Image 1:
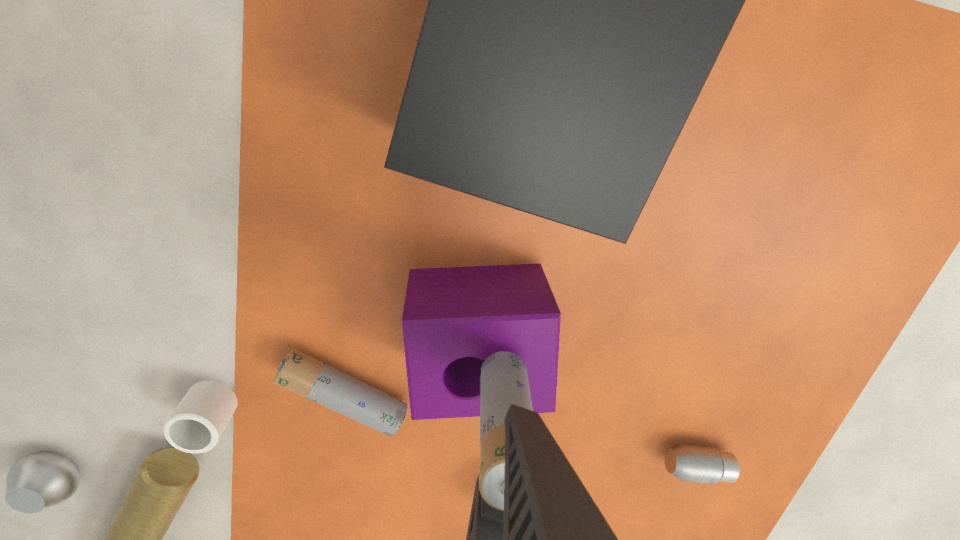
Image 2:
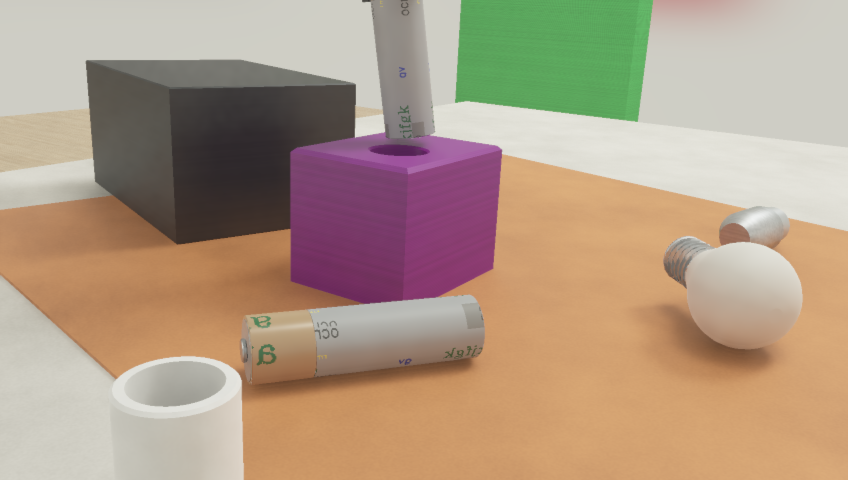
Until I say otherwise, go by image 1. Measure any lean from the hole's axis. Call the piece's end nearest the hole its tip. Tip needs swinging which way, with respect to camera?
Toward the camera.
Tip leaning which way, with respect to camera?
Away from the camera.
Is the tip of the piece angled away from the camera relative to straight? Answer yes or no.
yes
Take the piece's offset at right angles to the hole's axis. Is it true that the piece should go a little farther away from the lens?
Yes
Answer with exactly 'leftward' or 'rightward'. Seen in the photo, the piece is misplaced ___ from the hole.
rightward
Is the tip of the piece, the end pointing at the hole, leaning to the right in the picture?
Yes
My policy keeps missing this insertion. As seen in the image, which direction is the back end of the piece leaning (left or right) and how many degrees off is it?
Left, 3 degrees
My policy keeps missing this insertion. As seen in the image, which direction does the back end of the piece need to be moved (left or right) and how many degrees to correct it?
Right, 3 degrees
